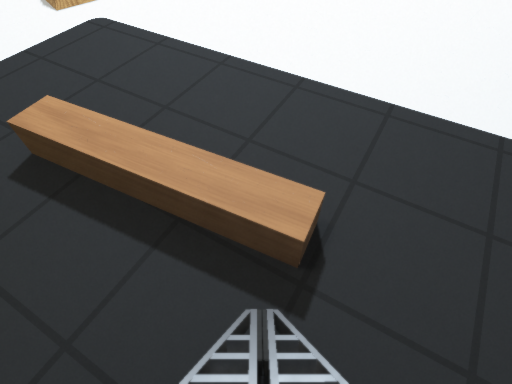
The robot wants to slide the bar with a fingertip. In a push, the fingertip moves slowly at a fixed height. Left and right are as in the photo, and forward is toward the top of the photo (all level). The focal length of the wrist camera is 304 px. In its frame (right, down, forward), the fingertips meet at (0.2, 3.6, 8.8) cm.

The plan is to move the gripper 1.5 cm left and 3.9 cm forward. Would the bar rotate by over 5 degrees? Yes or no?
Yes

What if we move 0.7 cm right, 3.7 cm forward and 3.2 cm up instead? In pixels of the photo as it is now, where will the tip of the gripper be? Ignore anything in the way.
(286, 146)
